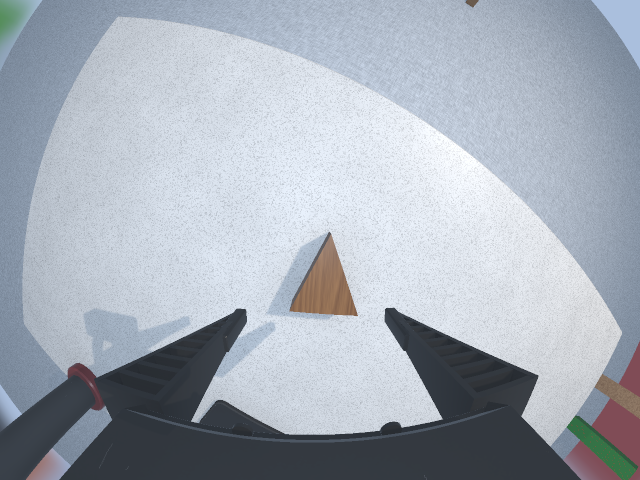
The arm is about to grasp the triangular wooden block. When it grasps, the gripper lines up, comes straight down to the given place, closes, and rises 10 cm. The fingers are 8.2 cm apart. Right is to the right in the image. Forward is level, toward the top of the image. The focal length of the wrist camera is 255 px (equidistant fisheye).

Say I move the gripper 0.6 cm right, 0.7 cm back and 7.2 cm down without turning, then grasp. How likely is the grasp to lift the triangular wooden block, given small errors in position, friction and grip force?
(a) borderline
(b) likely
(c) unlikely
a

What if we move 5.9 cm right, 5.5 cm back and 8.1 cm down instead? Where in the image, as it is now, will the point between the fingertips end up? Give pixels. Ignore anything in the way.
(376, 334)

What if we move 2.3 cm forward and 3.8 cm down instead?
(315, 265)
